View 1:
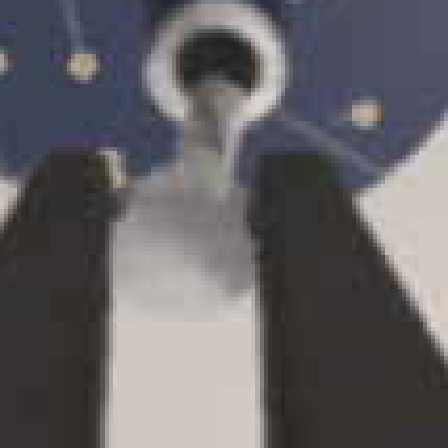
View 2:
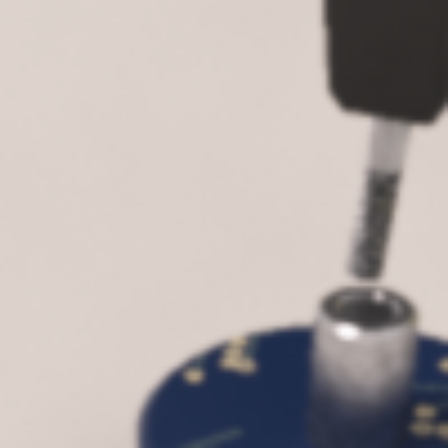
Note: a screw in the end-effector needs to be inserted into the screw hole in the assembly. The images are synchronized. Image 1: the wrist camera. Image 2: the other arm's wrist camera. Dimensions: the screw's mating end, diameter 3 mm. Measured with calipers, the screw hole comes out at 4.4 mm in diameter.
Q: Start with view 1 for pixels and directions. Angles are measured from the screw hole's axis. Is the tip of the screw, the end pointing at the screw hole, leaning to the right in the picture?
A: Yes

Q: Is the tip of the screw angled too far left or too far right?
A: Too far right

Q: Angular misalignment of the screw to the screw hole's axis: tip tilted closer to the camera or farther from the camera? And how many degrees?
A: 4° farther

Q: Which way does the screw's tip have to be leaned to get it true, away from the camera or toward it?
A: Toward
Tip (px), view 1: (216, 102)
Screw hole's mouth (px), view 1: (217, 69)
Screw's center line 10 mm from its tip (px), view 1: (198, 185)
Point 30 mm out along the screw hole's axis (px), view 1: (224, 383)
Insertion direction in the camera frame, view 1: [0.00, -0.51, 0.86]
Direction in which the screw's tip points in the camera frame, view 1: [0.10, -0.45, 0.89]
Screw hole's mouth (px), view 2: (367, 307)
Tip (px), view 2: (363, 275)
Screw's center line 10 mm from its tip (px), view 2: (387, 150)
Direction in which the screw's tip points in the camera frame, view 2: [-0.08, 0.85, 0.53]
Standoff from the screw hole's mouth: 0.0027 m
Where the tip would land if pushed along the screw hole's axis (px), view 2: (360, 306)
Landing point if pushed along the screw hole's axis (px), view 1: (216, 79)
